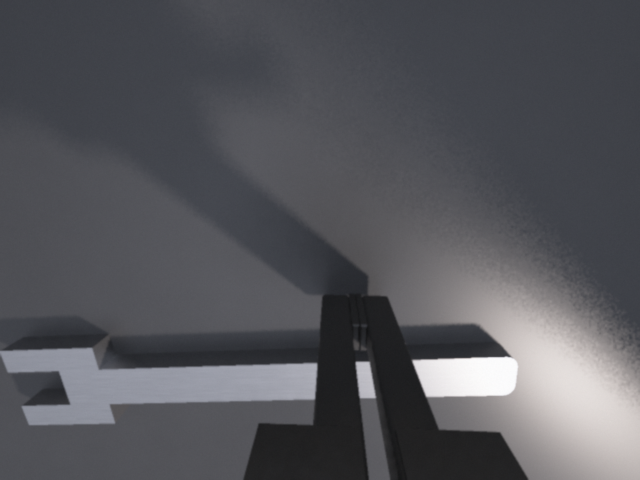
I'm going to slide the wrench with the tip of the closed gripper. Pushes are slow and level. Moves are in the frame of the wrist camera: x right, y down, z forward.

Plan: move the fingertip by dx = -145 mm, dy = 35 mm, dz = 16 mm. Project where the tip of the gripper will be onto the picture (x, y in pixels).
(35, 372)

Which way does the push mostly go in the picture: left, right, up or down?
left

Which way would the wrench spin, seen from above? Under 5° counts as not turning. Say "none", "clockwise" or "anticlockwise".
anticlockwise

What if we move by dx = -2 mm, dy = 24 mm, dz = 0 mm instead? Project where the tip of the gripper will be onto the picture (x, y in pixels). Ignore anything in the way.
(349, 362)

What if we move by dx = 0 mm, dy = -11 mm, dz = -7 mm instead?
(356, 279)
